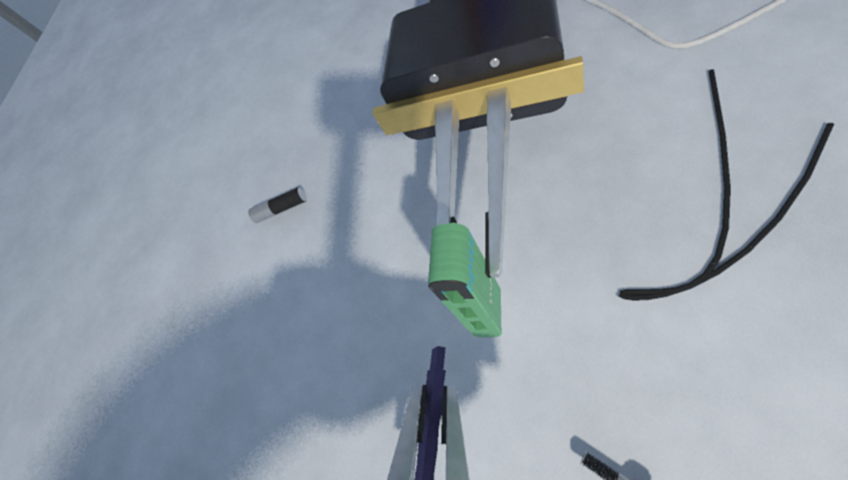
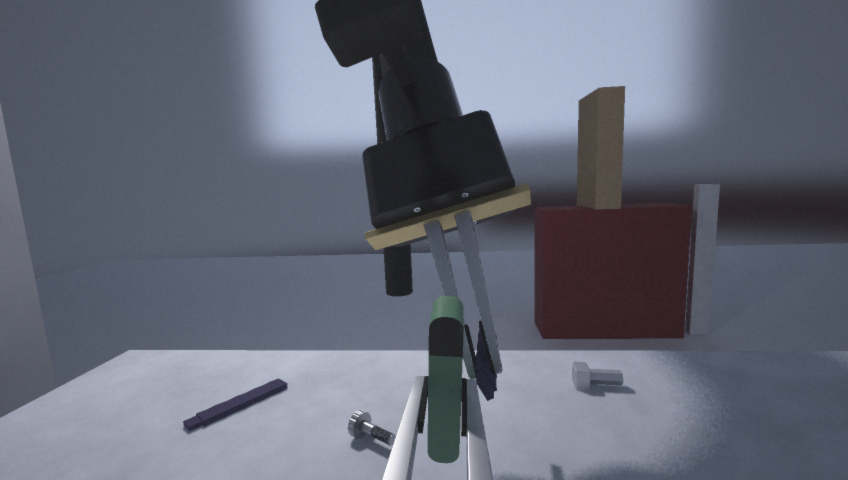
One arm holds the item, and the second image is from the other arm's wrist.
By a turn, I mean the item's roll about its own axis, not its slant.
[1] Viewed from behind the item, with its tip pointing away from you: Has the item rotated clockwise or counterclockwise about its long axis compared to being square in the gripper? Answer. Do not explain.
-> Clockwise
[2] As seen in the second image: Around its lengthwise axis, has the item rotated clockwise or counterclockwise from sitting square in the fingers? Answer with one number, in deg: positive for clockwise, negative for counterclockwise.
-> -14
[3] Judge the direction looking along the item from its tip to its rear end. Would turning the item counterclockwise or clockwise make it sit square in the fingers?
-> Clockwise
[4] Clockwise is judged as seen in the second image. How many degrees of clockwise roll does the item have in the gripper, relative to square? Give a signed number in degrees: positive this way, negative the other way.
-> -14
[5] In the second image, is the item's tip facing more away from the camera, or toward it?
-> Toward
